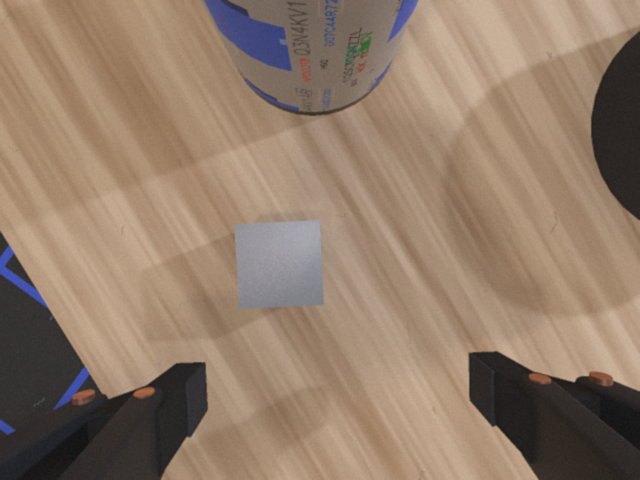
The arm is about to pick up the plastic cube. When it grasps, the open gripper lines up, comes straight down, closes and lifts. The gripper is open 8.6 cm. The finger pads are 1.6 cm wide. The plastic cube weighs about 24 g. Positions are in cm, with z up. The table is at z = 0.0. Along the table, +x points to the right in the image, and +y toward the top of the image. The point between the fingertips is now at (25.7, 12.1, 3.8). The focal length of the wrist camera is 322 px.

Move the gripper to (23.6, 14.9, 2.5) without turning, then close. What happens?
It's held firmly, and lifts cleanly.

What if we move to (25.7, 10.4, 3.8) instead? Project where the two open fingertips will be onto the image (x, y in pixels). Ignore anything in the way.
(207, 436) and (467, 427)

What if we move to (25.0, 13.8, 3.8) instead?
(185, 335) and (448, 326)

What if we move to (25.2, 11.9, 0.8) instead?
(220, 357) and (424, 349)
